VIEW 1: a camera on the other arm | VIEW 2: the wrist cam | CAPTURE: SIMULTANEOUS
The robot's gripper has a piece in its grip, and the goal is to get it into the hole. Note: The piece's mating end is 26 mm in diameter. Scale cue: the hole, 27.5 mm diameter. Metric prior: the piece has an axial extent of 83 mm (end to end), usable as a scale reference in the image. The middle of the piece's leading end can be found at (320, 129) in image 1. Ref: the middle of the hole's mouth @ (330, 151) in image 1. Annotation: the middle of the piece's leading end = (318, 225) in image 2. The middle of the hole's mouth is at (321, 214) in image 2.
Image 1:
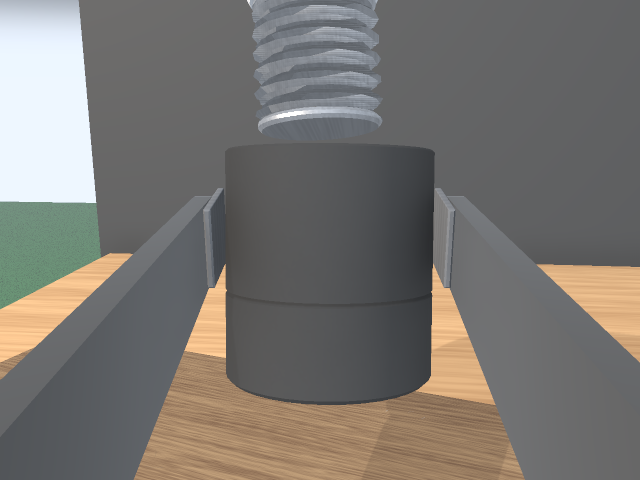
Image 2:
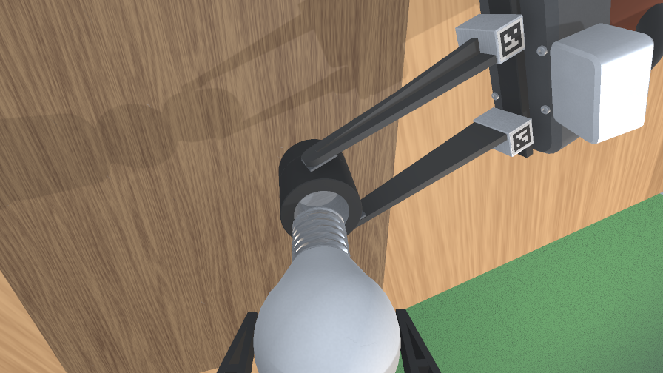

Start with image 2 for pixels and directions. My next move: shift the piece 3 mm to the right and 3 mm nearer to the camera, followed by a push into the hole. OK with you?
No. Tilt the piece's rear end 4° to the right and 4° nearer to the camera, pivoting on its leading end. Then make that move, and slide it straight in.
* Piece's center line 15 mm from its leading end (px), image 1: (316, 56)
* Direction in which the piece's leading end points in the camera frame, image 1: [0.05, 1.00, -0.02]
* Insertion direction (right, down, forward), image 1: [-0.01, 1.00, 0.07]
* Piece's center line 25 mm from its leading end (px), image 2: (321, 265)
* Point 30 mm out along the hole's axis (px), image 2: (330, 256)
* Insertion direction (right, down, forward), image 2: [-0.14, -0.53, 0.83]
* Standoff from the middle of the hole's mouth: 4 mm
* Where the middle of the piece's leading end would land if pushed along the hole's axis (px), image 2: (317, 219)
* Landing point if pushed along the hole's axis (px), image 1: (320, 152)
